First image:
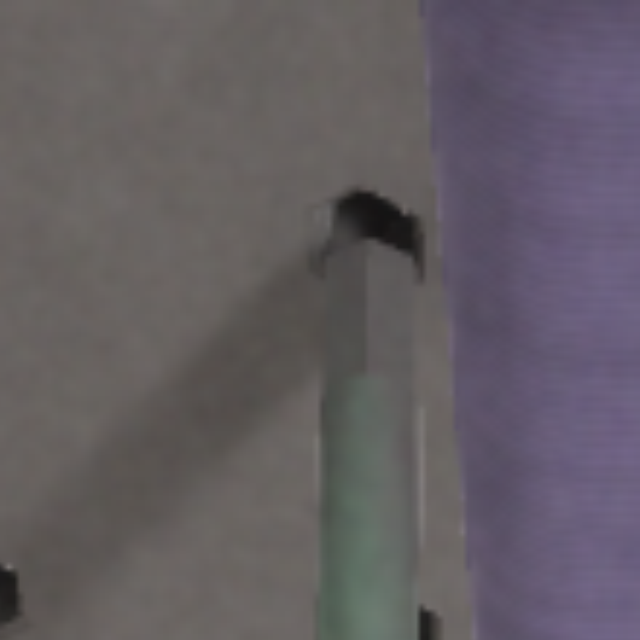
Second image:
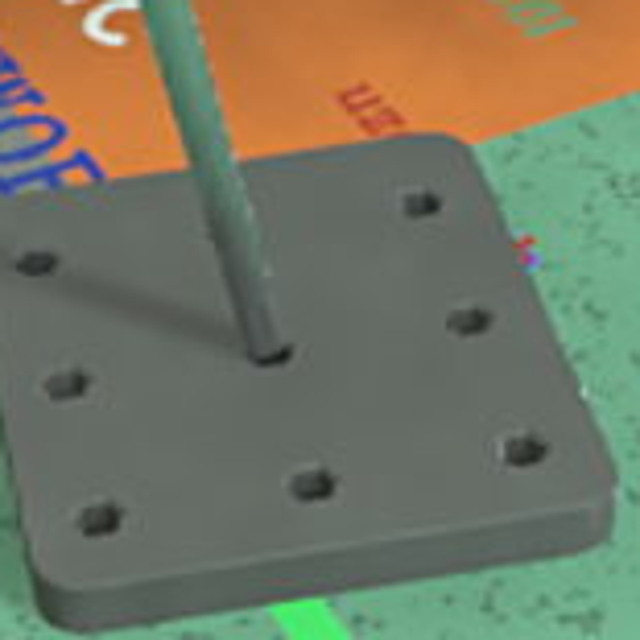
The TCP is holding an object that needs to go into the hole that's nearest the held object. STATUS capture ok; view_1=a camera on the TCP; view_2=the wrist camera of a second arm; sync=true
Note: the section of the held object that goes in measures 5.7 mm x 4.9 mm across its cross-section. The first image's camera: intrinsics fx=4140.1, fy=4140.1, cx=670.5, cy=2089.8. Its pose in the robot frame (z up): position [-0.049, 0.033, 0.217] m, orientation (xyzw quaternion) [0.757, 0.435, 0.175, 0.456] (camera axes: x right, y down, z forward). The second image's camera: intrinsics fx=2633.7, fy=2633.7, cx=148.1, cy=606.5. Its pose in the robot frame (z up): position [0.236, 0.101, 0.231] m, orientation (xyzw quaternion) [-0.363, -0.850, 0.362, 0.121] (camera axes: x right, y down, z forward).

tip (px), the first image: (371, 271)
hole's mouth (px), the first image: (365, 246)
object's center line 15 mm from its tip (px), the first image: (369, 484)
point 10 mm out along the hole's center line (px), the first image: (334, 355)
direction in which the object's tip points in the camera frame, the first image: [-0.02, -0.94, 0.35]
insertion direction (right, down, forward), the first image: [0.13, -0.84, 0.52]
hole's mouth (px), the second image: (267, 349)
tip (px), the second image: (266, 342)
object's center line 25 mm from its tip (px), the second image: (228, 214)
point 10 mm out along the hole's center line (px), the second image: (265, 289)
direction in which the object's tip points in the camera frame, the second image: [0.23, 0.55, 0.81]
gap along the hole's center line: 2 mm
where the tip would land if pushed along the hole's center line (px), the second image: (266, 353)
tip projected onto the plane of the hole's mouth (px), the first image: (377, 250)
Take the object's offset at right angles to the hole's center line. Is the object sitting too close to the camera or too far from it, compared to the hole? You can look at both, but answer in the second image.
Too close
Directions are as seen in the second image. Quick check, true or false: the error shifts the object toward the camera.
True
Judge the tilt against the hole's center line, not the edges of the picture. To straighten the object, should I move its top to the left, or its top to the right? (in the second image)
Top to the right
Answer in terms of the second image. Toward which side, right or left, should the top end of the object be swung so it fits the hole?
right
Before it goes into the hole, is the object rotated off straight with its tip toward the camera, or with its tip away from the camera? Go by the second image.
It's rotated with its tip away from the camera.
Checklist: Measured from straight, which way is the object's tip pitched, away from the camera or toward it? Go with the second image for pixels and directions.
The tip is pitched 11° away from the camera.
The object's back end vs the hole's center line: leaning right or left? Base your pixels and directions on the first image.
right
